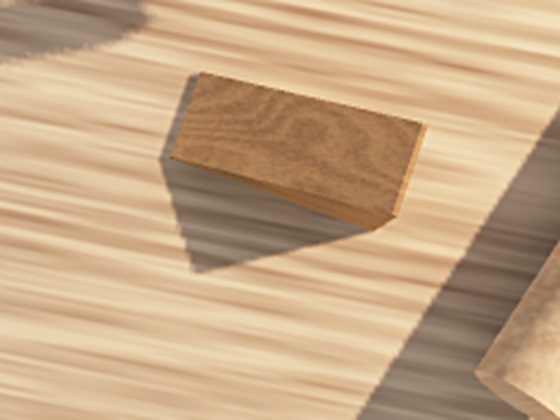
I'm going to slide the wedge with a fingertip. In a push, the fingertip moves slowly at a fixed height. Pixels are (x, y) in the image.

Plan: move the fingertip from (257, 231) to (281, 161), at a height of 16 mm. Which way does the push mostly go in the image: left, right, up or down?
up

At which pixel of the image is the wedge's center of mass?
(322, 156)

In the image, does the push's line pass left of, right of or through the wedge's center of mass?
Left of it

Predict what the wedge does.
It slides, and turns clockwise by about 30° (seen from above).
